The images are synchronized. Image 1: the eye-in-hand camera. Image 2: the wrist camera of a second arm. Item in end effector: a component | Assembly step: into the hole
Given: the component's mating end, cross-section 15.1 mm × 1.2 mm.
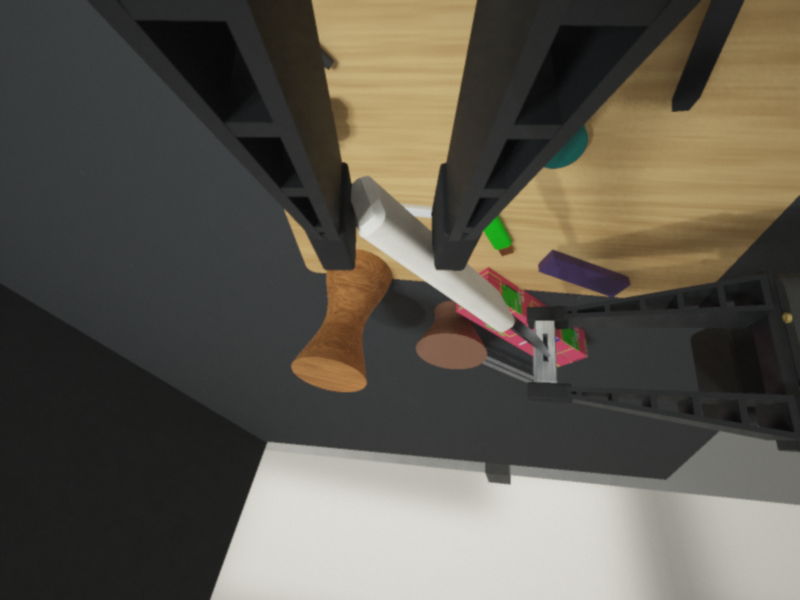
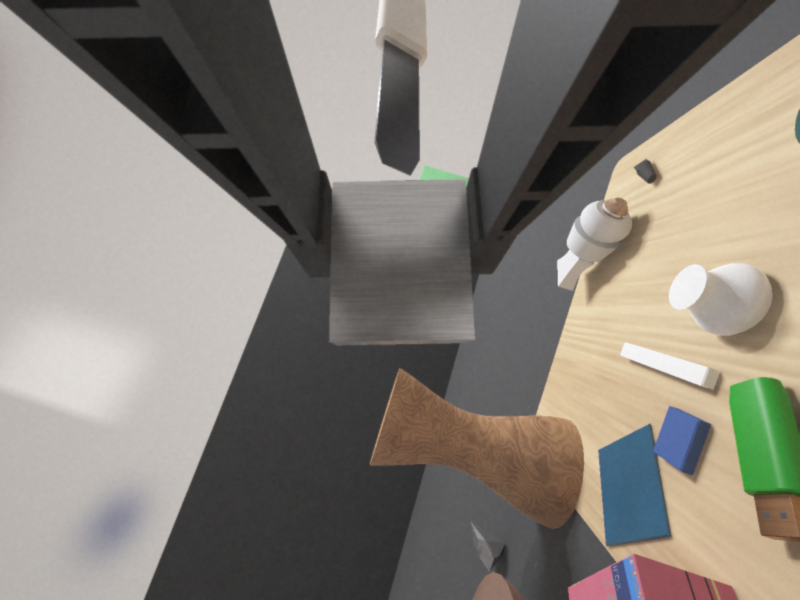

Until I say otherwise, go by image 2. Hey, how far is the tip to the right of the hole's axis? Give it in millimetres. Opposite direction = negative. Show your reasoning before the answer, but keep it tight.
Tip at [396, 169], hole at [405, 189]
Gap along the axis ≈ 6.4 mm
Pushed straight in, it lands at [397, 189]
Its miss has a component of 7.8 px to the left
Scale that way ≈ 3.46 px/mm
Offset = 7.8 / 3.46 = 2.3 mm
=> -2.3
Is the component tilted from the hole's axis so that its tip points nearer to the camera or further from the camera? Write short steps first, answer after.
Tip at [396, 169]
50 mm back along its center line: [400, 75]
If it were straight, that would be at [394, 26]
The difference has a component of 42.0 px further from the camera
At about 2.5 px/mm, that's 42.0 / 2.5 = 16.8 mm
Its tail end leans asin(16.8 / 50) = 20° that way, so its tip points nearer to the camera
=> nearer
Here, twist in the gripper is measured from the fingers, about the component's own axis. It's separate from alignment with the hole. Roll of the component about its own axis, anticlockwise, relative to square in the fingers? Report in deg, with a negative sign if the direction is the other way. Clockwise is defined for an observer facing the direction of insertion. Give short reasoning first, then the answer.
Across its tip, its midline runs from [382, 162] to [410, 175]
Square in the fingers, that would run from [380, 167] to [412, 171]
So it's rolled about 20° anticlockwise
=> 20
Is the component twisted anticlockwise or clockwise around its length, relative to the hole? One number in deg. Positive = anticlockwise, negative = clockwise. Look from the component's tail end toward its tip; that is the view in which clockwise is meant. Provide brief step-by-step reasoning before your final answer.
Across its tip, its midline runs from [382, 162] to [410, 175]
Matched to the hole, that would run from [380, 169] to [413, 169]
So it's rolled about 28° anticlockwise
=> 28
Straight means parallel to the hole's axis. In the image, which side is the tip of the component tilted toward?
Left
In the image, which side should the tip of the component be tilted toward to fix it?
Right
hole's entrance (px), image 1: [545, 347]
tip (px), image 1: [546, 348]
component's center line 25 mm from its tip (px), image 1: [531, 337]
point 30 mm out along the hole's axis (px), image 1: [548, 334]
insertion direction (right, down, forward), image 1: [0.30, 0.33, 0.90]
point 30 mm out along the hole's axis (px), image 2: [403, 98]
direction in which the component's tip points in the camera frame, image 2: [-0.02, 0.86, -0.51]
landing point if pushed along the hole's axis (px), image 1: [545, 351]
